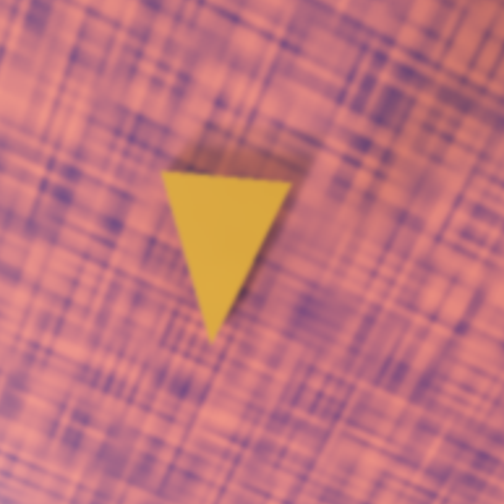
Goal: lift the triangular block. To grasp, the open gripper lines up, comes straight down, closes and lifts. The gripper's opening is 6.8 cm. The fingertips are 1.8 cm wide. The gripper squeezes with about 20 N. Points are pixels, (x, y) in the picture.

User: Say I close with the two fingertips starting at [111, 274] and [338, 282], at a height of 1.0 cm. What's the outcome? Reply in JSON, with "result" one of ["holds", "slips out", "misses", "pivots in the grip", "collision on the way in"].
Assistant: {"result": "holds"}
